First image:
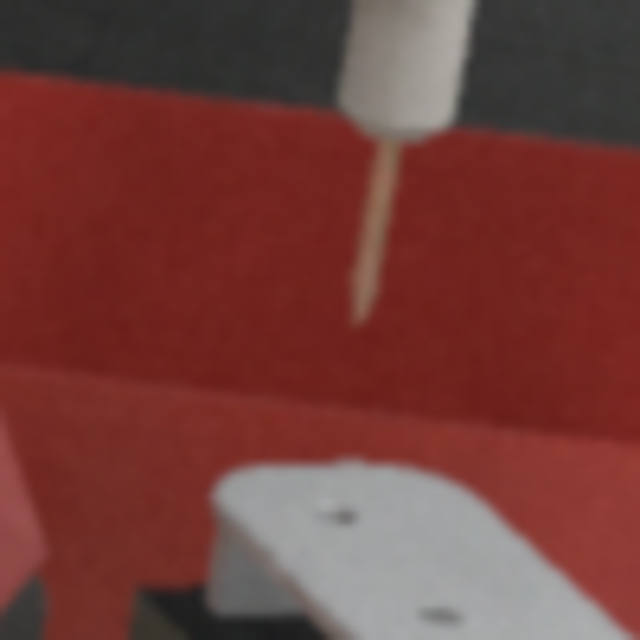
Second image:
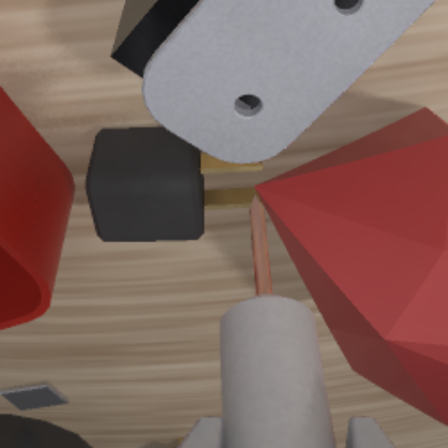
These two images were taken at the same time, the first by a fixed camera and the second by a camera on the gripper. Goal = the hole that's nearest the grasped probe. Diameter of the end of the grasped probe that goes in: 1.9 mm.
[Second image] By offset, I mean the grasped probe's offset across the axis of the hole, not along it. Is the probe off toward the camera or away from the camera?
away from the camera

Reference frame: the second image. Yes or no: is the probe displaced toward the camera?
No

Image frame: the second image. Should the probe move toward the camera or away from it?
toward
